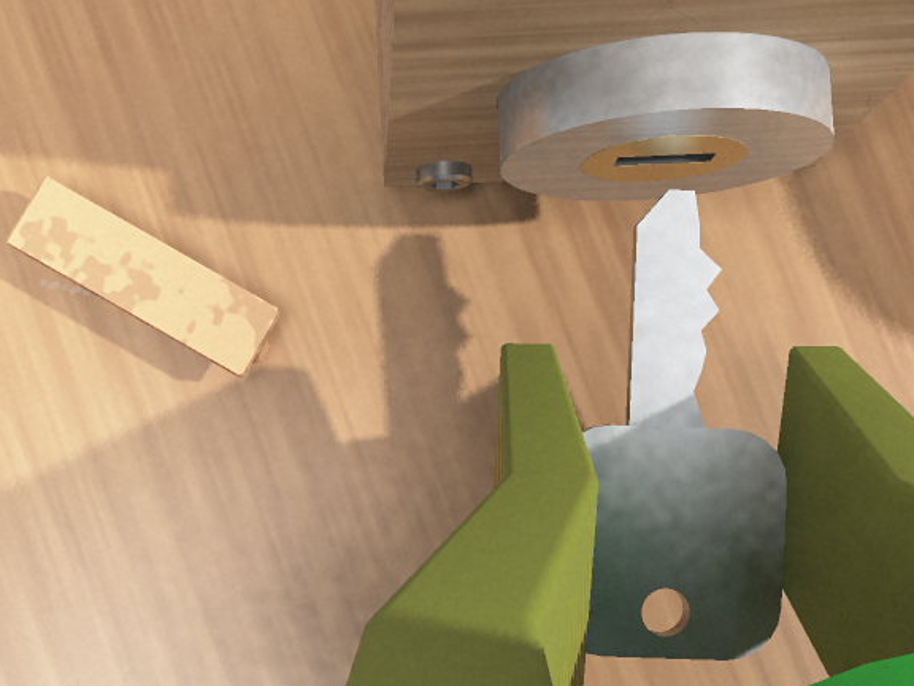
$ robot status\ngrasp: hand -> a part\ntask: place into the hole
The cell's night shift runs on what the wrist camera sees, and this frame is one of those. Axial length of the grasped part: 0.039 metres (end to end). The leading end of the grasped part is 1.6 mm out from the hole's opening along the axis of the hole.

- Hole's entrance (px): [664, 159]
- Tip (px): [679, 191]
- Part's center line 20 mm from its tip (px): [669, 432]
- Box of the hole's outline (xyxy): [612, 152, 716, 165]
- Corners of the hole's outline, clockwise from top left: [617, 156], [716, 152], [709, 161], [612, 165]
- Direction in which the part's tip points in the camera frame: [0.03, -1.00, -0.04]
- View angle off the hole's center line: 75 deg
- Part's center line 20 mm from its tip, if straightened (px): [695, 431]
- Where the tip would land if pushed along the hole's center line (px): [678, 172]
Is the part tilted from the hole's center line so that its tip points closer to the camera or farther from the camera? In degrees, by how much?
6 deg closer
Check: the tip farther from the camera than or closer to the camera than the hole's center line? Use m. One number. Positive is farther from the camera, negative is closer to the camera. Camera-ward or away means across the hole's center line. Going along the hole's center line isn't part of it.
0.005
